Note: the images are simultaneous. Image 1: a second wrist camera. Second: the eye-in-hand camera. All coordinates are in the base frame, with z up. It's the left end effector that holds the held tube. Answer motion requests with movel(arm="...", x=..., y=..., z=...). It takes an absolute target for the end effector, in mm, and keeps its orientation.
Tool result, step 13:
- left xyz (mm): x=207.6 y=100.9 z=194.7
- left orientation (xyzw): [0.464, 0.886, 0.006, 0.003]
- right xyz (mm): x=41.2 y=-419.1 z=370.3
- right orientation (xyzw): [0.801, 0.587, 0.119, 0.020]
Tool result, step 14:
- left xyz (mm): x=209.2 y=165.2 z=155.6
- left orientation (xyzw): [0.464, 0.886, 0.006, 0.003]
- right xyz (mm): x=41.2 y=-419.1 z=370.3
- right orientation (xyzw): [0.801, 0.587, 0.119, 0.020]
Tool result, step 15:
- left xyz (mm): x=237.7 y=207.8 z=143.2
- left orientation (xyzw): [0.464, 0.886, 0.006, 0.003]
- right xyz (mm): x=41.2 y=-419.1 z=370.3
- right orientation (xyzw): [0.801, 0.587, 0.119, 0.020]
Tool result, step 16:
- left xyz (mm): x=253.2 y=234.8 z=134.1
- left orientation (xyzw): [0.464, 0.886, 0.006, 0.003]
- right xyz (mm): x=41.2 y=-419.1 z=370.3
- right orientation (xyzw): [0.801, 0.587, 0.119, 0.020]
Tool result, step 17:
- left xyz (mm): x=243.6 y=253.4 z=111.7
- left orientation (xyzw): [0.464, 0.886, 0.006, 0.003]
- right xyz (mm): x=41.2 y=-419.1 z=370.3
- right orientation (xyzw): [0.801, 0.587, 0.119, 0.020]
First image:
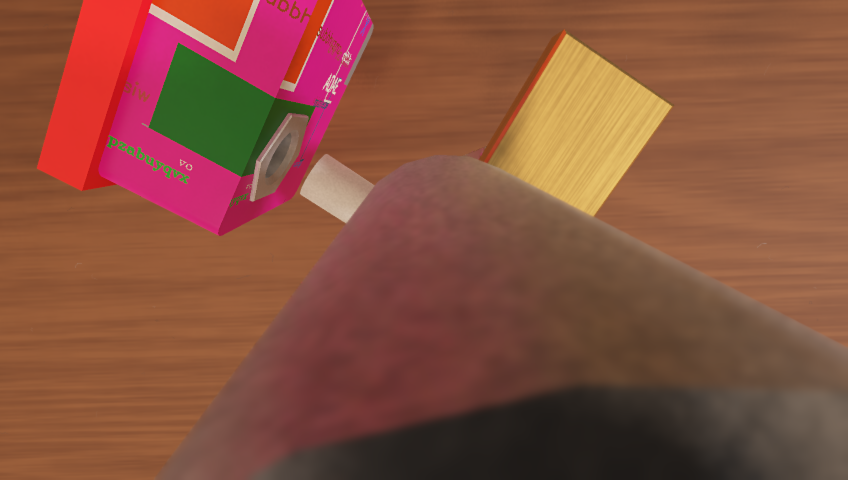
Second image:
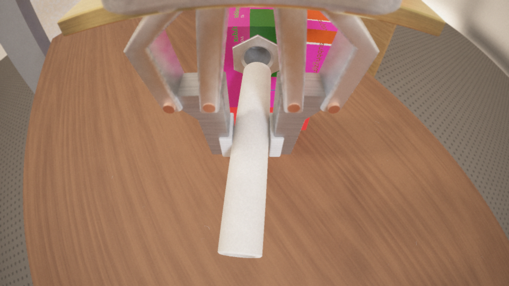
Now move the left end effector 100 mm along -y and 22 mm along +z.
movel(arm="left", x=243.6, y=153.4, z=133.7)
